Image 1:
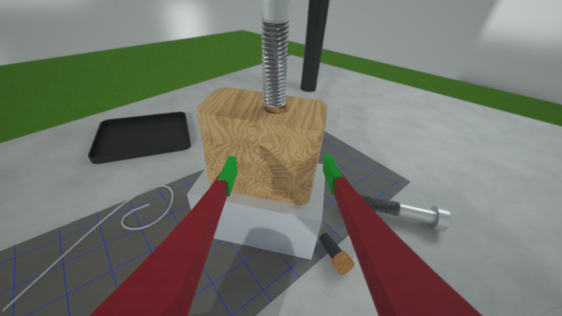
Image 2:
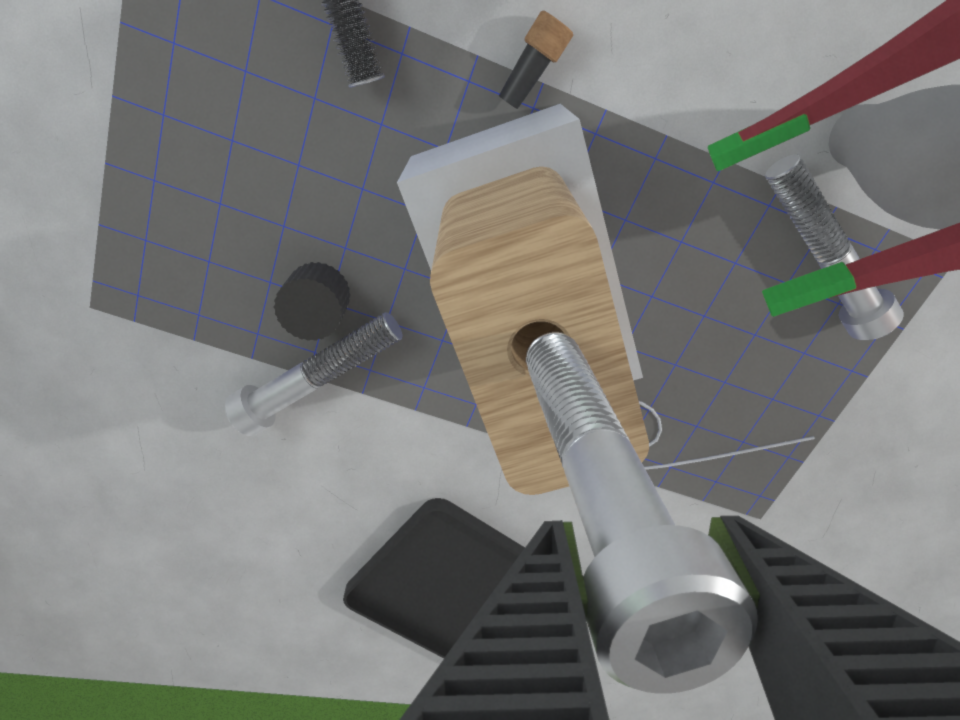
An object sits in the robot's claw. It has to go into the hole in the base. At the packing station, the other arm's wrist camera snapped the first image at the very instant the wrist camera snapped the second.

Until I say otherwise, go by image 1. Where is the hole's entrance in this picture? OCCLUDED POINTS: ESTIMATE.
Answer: (275, 107)
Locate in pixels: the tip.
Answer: (273, 102)
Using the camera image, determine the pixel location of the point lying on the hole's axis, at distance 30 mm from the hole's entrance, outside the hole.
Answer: (277, 73)
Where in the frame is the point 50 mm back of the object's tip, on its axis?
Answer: (275, 40)
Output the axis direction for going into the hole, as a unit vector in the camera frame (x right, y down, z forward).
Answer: [-0.06, 0.79, 0.61]
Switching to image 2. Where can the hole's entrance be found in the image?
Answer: (539, 349)
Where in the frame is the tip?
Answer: (552, 356)
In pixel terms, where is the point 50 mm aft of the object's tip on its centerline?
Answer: (586, 431)
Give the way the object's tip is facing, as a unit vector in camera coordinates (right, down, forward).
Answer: [-0.09, -0.44, 0.89]
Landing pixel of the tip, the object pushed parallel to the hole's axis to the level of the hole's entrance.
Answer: (550, 348)
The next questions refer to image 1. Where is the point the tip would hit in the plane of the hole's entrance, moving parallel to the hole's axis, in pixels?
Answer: (273, 109)
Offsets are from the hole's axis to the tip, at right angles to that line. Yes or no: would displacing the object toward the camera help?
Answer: No
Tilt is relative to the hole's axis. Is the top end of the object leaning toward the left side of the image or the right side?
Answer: Left side
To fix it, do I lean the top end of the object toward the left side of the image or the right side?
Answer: Right side
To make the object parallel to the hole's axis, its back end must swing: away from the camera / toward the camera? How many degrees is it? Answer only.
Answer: Away, 5 deg
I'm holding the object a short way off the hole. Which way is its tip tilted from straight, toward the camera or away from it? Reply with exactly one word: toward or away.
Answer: away
